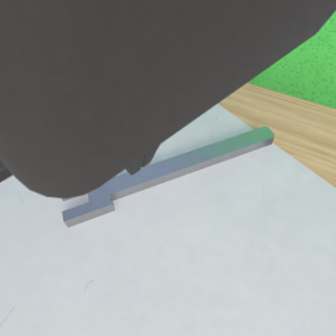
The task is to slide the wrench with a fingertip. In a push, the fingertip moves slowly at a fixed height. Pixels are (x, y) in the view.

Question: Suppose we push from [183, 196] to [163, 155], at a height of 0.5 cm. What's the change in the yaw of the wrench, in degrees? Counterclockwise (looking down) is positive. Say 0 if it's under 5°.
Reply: 18
